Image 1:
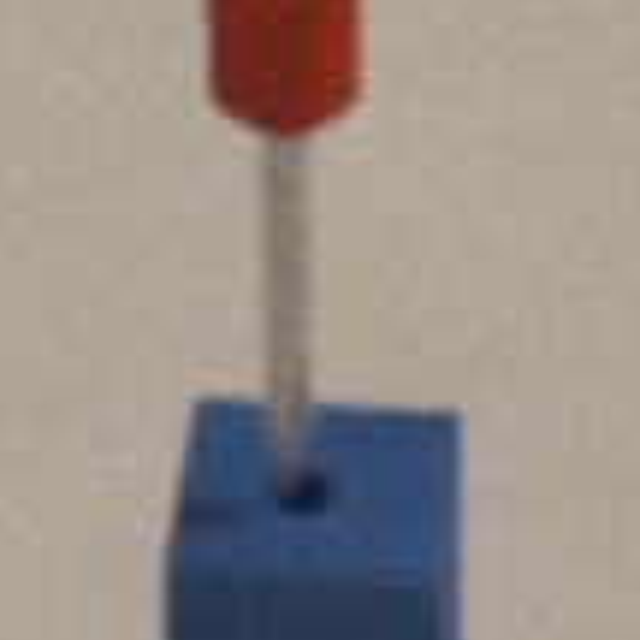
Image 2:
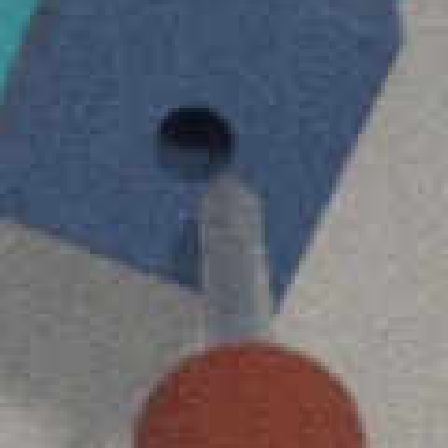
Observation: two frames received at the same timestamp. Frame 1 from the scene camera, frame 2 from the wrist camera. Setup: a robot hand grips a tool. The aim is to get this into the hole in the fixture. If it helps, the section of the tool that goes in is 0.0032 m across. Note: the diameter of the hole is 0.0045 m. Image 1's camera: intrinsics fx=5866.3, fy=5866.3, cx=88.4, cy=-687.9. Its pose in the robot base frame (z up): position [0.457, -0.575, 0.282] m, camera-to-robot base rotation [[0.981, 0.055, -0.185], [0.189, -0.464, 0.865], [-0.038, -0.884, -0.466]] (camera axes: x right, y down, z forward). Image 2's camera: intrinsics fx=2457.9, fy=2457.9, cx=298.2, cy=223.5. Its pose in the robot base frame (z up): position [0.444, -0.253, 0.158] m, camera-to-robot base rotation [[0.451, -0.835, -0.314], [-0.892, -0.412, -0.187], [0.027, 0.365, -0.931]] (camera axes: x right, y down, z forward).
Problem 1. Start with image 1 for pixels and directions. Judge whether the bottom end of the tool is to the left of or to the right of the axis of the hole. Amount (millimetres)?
1 mm left

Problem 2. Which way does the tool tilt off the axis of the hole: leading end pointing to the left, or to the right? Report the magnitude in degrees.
1 degree left

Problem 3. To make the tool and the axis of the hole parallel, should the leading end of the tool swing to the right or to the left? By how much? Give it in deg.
1 degree right

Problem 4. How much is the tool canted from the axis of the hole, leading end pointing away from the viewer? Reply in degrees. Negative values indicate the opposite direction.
1

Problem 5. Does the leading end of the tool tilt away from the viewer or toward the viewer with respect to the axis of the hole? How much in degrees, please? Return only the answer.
1 degree away

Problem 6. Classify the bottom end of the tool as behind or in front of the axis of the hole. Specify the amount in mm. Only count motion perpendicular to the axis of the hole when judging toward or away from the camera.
2 mm in front
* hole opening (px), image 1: (300, 492)
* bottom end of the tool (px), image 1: (289, 488)
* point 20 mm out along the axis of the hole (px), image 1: (293, 248)
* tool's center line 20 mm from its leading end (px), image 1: (286, 247)
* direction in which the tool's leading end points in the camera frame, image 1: [0.03, 0.87, 0.49]
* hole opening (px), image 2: (194, 144)
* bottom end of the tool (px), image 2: (226, 179)
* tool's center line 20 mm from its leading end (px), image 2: (238, 326)
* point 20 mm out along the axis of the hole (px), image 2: (189, 286)
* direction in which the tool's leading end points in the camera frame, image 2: [-0.06, -0.36, 0.93]
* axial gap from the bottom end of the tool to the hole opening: 2 mm
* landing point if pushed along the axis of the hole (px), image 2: (226, 166)
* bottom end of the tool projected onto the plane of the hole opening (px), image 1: (290, 512)

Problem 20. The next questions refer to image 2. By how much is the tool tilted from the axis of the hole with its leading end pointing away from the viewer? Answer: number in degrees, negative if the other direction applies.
0
